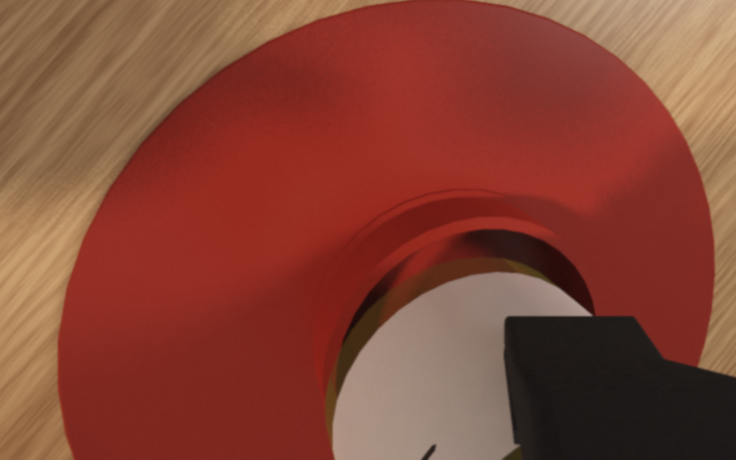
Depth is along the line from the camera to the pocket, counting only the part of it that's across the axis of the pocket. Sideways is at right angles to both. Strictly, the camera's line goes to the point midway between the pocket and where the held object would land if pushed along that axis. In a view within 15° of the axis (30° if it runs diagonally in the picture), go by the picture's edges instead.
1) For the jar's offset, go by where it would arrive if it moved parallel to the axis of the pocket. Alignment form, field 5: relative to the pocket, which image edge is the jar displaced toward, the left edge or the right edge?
Left edge
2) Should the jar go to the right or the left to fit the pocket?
It should go to the right.
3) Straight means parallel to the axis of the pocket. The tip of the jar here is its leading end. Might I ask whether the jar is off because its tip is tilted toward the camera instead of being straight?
Yes
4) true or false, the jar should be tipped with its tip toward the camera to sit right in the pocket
false
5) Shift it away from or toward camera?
Away
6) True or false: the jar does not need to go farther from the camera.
False
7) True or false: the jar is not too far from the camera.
True
